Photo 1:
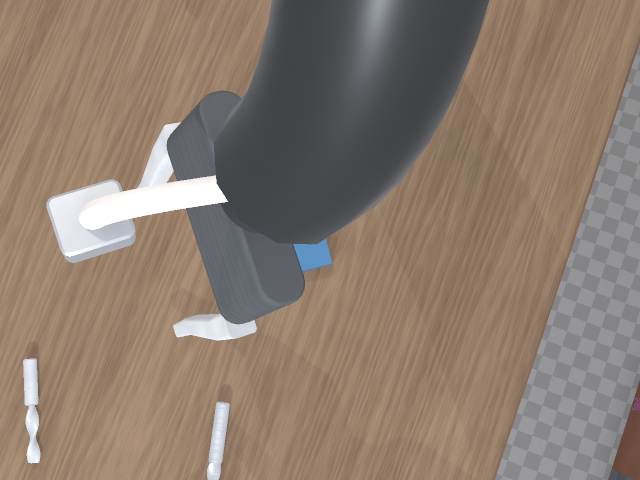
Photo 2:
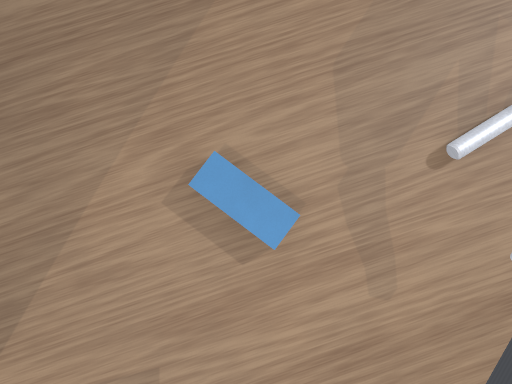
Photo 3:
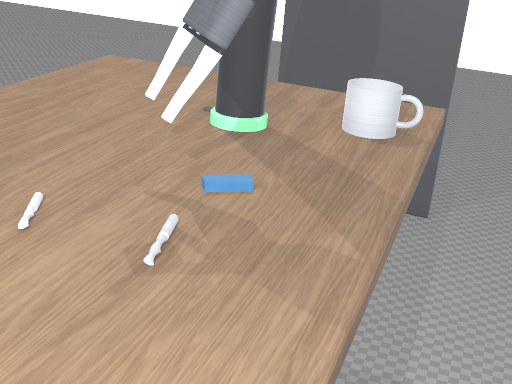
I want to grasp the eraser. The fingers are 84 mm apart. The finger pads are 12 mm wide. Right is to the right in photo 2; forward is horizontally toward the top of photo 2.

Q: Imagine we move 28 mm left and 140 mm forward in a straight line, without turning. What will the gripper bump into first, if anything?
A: Nothing
